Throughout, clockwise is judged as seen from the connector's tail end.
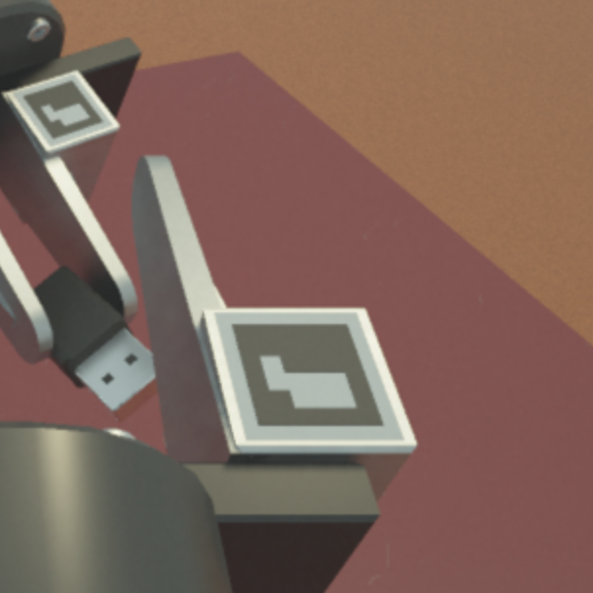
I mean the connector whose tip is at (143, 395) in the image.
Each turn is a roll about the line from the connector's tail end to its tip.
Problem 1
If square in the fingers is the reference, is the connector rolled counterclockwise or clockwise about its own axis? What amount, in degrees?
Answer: 25° clockwise
